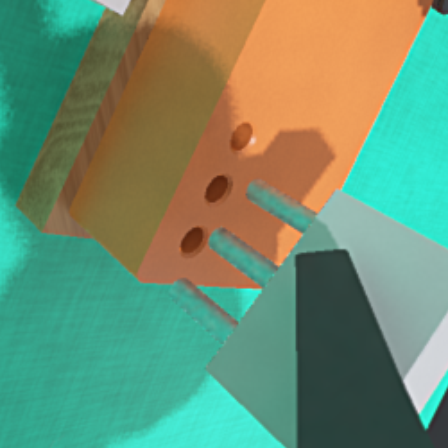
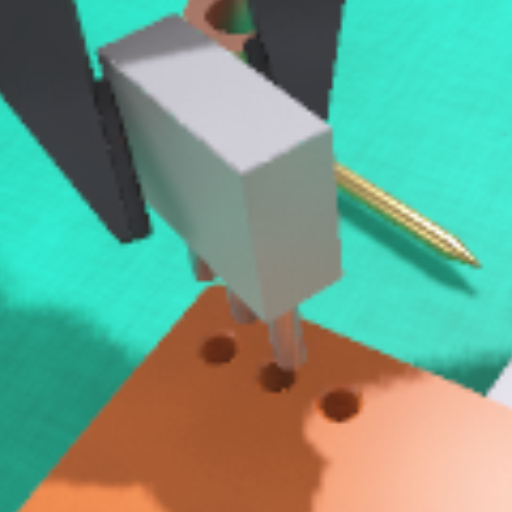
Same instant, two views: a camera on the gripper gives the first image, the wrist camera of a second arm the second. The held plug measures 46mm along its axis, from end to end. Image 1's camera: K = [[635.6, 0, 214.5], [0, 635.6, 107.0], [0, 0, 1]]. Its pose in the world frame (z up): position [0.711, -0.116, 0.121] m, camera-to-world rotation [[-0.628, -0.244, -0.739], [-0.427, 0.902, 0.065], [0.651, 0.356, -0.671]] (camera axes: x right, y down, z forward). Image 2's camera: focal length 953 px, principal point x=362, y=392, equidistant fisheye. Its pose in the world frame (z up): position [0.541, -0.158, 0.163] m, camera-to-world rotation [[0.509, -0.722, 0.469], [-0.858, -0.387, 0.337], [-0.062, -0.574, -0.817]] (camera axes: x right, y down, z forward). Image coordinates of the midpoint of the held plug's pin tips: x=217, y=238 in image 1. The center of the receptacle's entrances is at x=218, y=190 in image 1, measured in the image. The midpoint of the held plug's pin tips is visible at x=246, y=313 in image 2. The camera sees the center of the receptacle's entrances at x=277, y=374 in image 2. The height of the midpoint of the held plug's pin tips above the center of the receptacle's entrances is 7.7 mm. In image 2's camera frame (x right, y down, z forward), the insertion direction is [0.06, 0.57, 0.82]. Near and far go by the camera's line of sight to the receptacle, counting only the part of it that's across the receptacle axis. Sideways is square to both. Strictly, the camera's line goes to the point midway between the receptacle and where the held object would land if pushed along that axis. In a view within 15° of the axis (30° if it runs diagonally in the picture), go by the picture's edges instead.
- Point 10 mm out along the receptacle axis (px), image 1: x=252, y=213
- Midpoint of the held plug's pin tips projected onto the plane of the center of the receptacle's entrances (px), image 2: x=253, y=342
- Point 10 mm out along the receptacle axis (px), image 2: x=268, y=335

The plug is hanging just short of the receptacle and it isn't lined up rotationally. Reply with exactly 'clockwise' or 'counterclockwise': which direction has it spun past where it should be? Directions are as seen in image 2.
clockwise

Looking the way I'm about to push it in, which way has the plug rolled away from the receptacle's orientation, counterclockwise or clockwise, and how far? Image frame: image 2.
Clockwise, 21°.
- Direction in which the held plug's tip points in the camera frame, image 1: [-0.64, -0.33, 0.69]
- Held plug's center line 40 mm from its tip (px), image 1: x=388, y=363

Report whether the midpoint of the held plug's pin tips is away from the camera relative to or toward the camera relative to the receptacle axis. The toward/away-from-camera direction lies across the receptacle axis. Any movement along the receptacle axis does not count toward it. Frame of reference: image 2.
Away

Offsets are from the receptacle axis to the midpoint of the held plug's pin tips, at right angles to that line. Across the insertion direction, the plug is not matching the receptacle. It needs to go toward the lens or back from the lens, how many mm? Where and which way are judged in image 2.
Toward the lens, 8 mm.

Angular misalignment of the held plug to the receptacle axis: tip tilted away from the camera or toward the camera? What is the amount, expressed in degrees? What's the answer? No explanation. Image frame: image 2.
0°
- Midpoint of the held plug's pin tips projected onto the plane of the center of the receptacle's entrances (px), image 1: x=192, y=219

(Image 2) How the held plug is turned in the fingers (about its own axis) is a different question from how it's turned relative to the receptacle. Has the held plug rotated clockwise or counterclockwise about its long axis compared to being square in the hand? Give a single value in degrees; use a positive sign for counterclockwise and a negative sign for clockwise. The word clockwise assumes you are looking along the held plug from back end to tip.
+22
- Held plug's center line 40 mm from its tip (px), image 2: x=209, y=116
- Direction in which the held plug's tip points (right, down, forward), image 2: [0.03, 0.58, 0.81]

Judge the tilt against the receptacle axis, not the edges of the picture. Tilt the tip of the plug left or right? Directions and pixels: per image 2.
Right

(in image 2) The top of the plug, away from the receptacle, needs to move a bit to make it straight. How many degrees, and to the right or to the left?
2° to the left

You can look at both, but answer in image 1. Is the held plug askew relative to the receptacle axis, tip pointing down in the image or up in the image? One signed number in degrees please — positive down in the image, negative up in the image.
+1
